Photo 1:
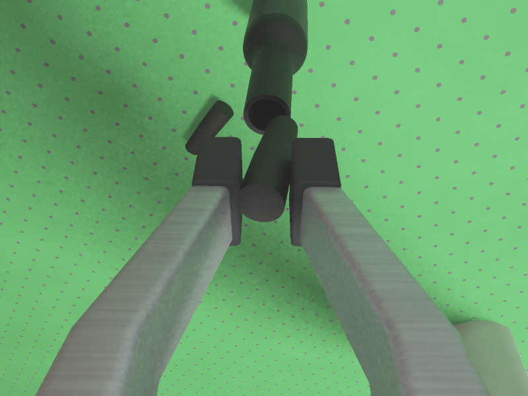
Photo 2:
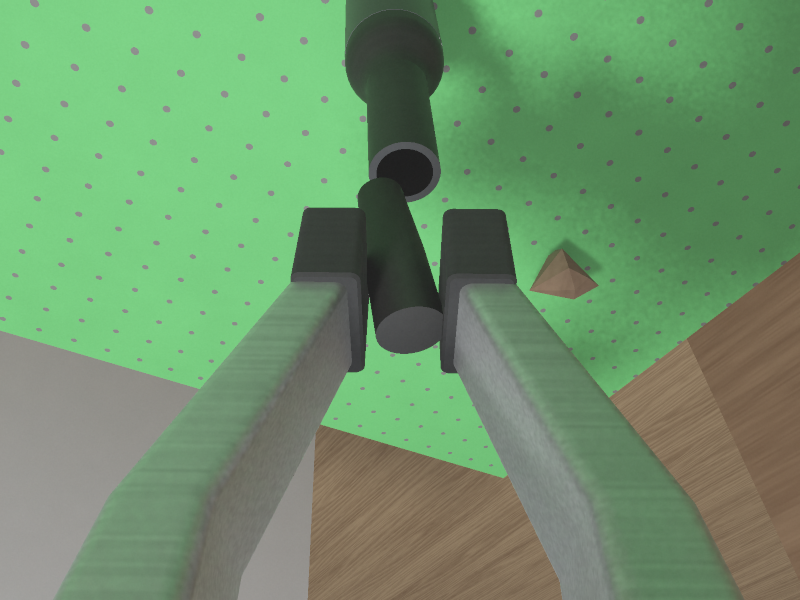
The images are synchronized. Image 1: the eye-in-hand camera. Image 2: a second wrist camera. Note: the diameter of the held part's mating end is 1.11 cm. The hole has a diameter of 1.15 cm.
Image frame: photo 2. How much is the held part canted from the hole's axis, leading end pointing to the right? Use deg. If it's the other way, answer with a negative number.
-6.7

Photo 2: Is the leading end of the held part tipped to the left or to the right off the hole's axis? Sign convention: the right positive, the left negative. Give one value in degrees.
-6.7

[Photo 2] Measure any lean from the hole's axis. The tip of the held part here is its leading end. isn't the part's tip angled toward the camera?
yes

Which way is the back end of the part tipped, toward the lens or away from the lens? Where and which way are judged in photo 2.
Away from the lens
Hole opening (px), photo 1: [267, 115]
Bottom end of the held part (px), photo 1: [283, 128]
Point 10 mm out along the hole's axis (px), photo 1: [264, 134]
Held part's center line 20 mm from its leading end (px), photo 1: [271, 168]
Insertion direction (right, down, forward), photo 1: [0.07, -0.67, 0.74]
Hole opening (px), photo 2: [404, 173]
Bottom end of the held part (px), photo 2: [380, 196]
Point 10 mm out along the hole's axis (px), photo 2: [407, 203]
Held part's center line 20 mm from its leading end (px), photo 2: [396, 267]
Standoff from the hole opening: 7.1 mm
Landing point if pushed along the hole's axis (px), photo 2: [379, 174]
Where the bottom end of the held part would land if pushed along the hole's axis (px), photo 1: [283, 115]

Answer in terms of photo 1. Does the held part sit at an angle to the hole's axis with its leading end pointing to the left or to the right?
Right

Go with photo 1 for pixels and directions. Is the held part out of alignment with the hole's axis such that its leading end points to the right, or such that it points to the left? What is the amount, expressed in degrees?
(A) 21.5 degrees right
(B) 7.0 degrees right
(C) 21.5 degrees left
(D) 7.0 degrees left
B

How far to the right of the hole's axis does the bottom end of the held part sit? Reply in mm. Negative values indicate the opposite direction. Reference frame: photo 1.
+5.2
